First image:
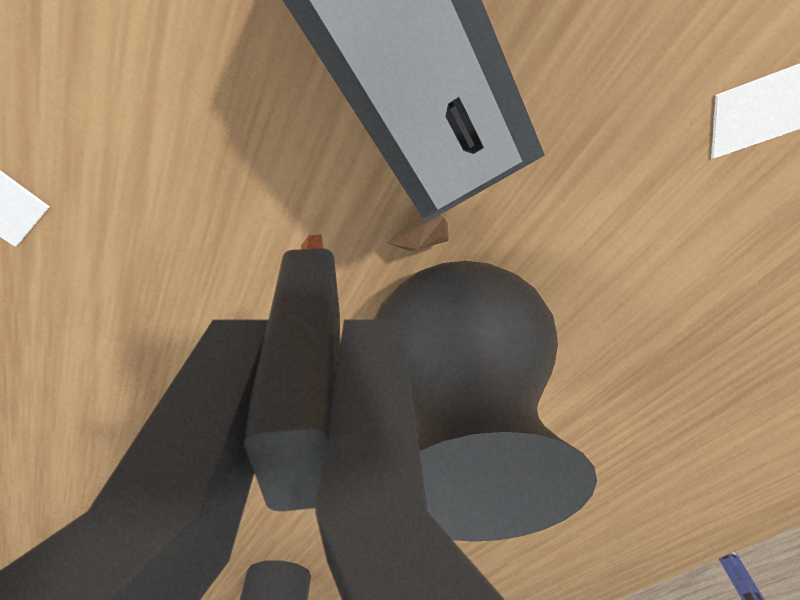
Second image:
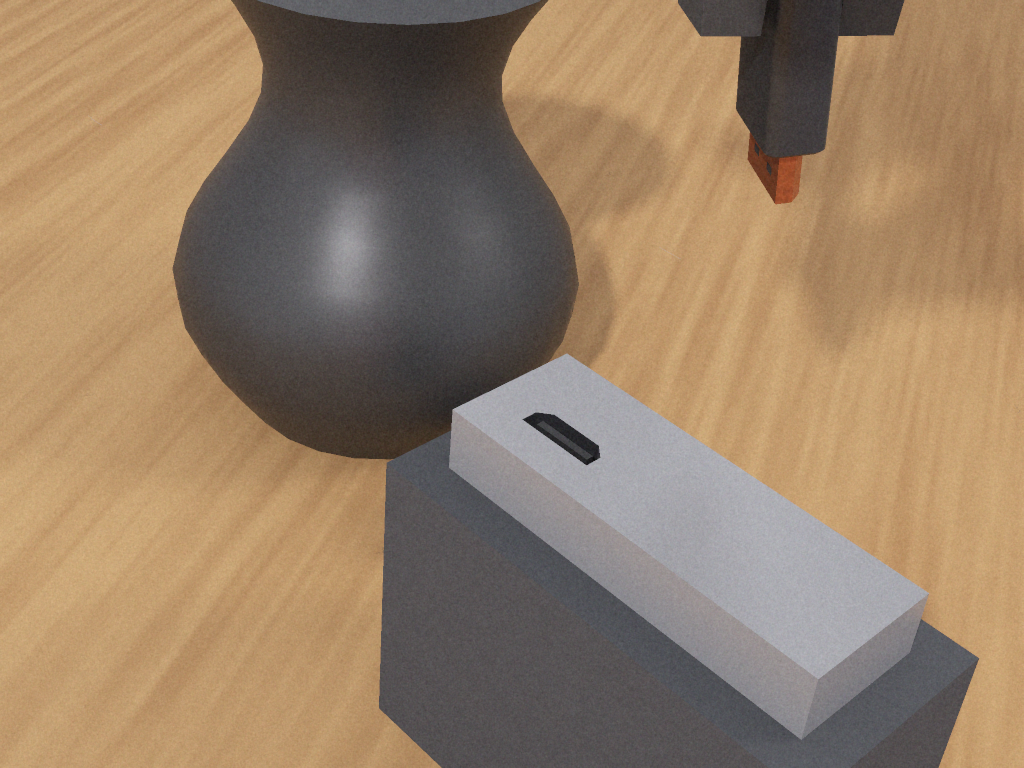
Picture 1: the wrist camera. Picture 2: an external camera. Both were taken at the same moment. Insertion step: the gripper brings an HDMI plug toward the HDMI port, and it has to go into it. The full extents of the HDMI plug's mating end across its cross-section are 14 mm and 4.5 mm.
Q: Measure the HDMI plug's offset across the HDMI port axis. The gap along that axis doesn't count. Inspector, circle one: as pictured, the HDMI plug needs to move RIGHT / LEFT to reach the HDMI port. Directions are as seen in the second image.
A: Left
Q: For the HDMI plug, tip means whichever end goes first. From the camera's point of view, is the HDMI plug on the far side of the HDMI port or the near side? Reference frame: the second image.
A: The far side
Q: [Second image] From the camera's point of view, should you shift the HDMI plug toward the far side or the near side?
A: The near side
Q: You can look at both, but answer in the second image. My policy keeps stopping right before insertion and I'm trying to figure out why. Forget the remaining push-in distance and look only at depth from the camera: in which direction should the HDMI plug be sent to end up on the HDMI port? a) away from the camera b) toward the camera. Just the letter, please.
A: b
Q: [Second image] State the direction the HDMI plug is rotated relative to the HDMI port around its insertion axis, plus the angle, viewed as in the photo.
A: clockwise, 32°
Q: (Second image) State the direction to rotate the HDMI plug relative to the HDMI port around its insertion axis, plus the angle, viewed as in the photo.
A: counterclockwise, 32°
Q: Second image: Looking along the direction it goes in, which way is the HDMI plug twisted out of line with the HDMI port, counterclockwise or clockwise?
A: It's twisted 32° clockwise out of line.
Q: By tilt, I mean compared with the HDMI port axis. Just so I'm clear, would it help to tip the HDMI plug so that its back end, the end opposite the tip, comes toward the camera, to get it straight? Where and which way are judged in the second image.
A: No
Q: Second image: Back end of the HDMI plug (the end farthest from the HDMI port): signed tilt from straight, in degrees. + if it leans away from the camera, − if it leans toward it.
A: -3°
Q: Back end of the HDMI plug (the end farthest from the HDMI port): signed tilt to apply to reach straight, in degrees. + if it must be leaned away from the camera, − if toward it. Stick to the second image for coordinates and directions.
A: 3°
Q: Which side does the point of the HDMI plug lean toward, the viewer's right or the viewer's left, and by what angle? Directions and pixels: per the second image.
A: The viewer's right, 5°
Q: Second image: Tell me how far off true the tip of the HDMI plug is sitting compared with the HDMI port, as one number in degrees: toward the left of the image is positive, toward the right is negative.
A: -5°
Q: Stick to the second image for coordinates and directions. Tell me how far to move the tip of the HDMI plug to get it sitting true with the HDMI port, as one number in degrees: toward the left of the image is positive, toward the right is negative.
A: 5°
